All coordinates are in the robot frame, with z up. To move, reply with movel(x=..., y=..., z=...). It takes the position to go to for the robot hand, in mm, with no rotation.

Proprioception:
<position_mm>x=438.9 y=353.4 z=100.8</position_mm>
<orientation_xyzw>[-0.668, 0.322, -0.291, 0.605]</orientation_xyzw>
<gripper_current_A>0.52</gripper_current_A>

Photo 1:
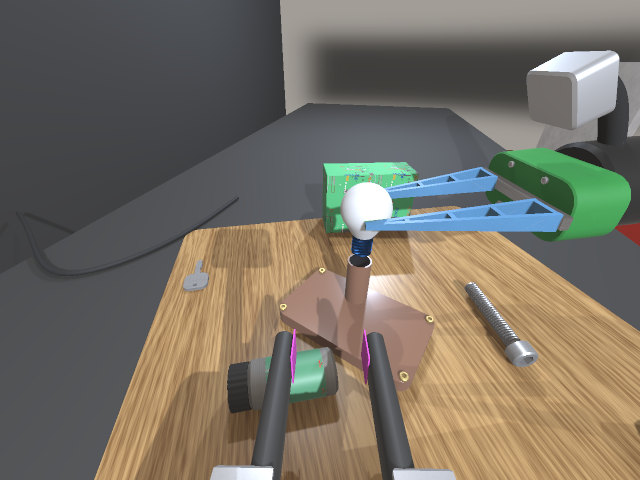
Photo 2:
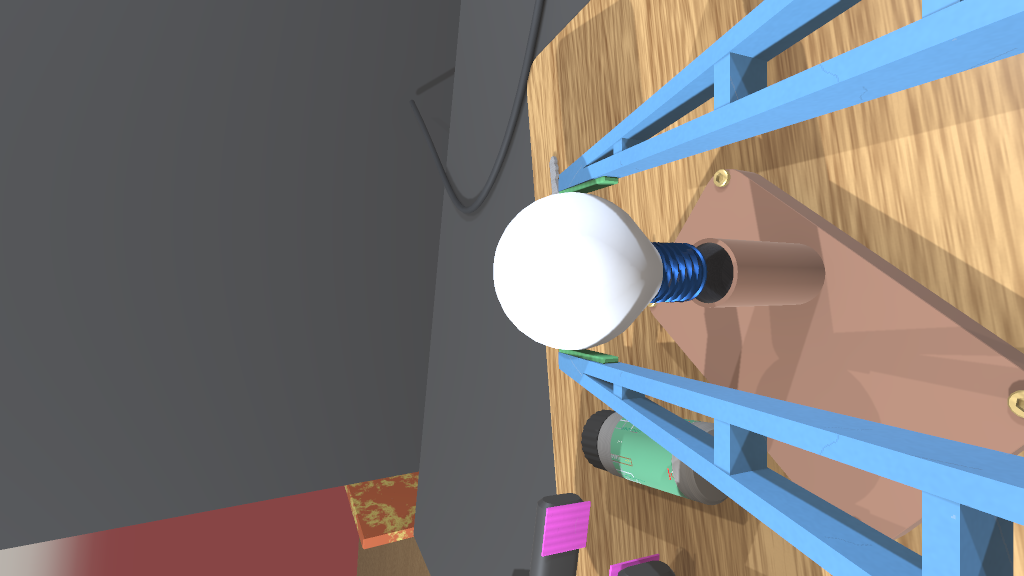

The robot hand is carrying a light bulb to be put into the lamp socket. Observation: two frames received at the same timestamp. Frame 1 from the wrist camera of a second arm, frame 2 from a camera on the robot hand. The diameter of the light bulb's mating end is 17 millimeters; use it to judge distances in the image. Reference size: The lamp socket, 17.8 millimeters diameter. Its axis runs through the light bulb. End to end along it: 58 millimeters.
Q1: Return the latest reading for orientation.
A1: [-0.668, 0.322, -0.291, 0.605]
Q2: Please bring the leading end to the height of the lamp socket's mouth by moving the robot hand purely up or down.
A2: movel(x=438.9, y=353.4, z=91.2)
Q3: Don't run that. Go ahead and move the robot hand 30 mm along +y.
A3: movel(x=438.9, y=383.4, z=100.8)
